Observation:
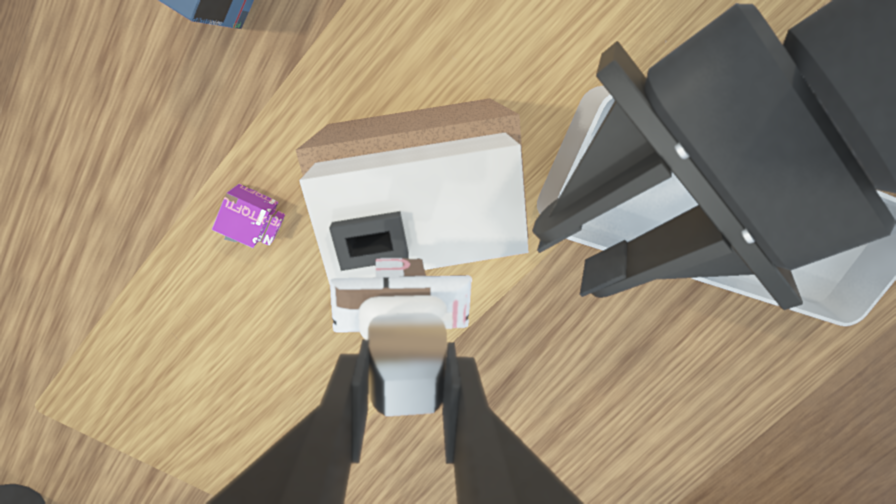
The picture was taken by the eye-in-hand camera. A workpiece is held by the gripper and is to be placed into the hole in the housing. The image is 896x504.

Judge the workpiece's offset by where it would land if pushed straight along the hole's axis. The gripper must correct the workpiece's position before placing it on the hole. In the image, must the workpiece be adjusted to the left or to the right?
To the left
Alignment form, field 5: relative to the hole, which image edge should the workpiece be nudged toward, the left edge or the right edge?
Left edge
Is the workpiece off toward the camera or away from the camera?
away from the camera
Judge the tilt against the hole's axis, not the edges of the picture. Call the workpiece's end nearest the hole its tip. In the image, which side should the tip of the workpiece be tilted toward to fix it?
Right
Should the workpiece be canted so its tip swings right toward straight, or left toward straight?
Right
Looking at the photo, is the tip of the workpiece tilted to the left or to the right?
To the left.
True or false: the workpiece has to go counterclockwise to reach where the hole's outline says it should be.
True.
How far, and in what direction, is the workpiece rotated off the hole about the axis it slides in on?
11 degrees clockwise
